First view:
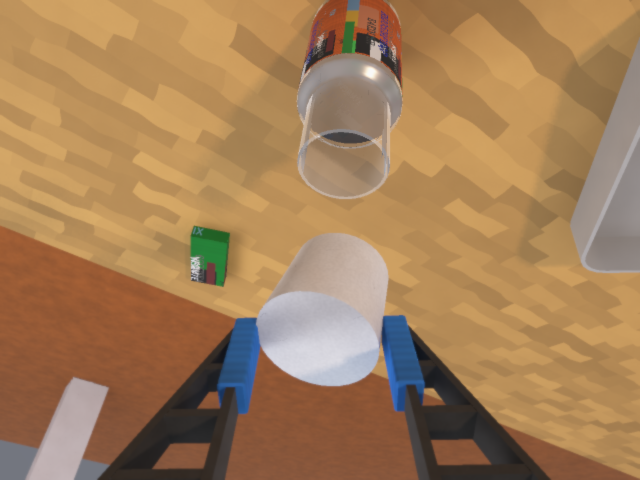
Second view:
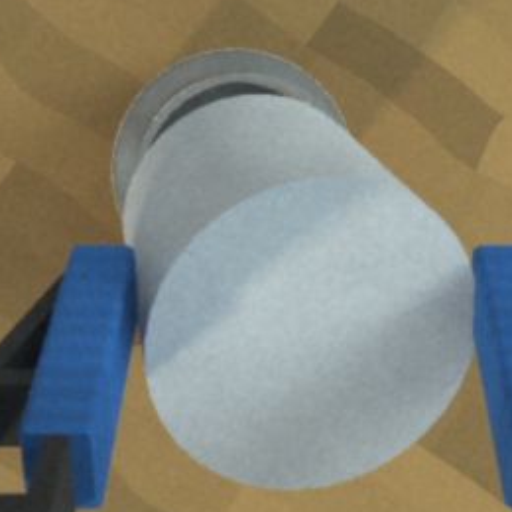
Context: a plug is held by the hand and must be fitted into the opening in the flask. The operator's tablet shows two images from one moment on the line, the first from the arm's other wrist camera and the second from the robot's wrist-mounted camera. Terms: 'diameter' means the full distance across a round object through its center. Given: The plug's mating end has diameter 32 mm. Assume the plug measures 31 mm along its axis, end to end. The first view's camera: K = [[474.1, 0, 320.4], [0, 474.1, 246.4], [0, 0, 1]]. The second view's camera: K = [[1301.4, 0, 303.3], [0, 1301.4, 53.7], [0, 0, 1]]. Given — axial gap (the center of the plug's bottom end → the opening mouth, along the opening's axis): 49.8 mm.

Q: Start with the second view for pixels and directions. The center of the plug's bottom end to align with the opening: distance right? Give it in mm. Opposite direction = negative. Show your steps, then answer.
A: Leading end at (249, 214), opening at (246, 184)
Gap along the axis ≈ 49.8 mm
Pushed straight in, it lands at (230, 184)
Its miss has a component of 16.1 px left
Scale that way ≈ 6.33 px/mm
Offset = 16.1 / 6.33 = 2.5 mm
Answer: 2.5
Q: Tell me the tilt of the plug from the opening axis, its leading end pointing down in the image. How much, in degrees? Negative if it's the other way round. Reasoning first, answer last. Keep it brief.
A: Leading end at (249, 214)
30 mm back along its center line: (314, 333)
If it were straight, that would be at (268, 243)
The difference has a component of 93.3 px down in the image
At about 10.28 px/mm, that's 93.3 / 10.28 = 9.1 mm
Its rear end leans asin(9.1 / 30) = 18° that way, so its leading end points up in the image
Answer: -18
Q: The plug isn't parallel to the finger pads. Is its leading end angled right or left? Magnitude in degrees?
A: Left, 15°
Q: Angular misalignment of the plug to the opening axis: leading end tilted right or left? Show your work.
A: Leading end at (249, 214)
30 mm back along its center line: (314, 333)
If it were straight, that would be at (268, 243)
The difference has a component of 47.3 px right
At about 10.19 px/mm, that's 47.3 / 10.19 = 4.6 mm
Its rear end leans asin(4.6 / 30) = 9° that way, so its leading end points left
Answer: Left
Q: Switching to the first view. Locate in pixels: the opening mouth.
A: (343, 166)
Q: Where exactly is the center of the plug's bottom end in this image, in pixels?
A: (340, 273)
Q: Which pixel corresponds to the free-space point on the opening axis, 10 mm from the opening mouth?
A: (341, 185)
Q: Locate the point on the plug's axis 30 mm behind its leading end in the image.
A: (316, 338)
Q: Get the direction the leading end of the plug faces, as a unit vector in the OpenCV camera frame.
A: [0.25, -0.54, 0.80]
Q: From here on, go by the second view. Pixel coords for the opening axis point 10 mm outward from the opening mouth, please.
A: (250, 189)
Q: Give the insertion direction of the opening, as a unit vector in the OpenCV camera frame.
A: [-0.10, 0.03, 0.99]
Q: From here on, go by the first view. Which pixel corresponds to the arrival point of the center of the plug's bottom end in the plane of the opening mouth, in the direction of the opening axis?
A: (349, 167)
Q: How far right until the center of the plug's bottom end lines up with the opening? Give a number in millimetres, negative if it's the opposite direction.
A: -2.6
